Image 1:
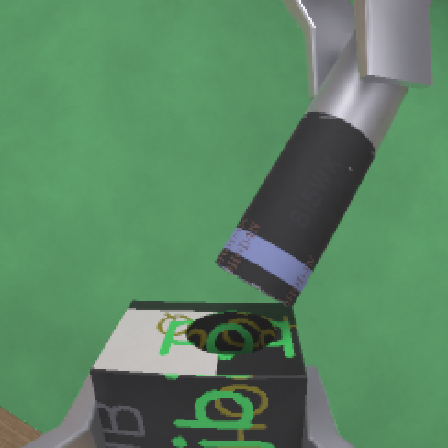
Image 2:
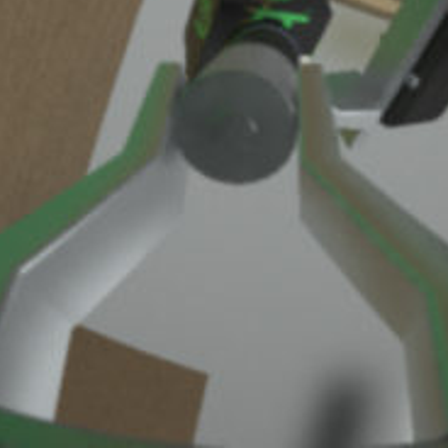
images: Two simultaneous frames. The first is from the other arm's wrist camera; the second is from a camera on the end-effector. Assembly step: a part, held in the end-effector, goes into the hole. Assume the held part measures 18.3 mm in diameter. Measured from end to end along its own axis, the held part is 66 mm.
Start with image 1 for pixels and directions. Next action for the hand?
Tilt the part's rear end 31 degrees left and 23 degrees toward the camera, pivoting on its tip. Shift the part 4.6 mm left and 1.1 mm toward the camera. Then guide it straight in.
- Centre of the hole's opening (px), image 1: (231, 331)
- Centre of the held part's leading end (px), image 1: (252, 286)
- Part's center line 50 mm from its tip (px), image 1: (362, 94)
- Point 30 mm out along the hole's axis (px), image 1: (228, 189)
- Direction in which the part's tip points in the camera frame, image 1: [-0.51, 0.85, -0.16]
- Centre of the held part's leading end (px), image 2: (264, 58)
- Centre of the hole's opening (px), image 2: (259, 45)
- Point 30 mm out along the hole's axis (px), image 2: (275, 130)
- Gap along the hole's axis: 9.8 mm
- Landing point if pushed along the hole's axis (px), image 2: (259, 32)
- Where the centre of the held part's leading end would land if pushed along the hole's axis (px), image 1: (252, 328)
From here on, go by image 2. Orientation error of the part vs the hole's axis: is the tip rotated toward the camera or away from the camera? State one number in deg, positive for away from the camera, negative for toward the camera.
+37
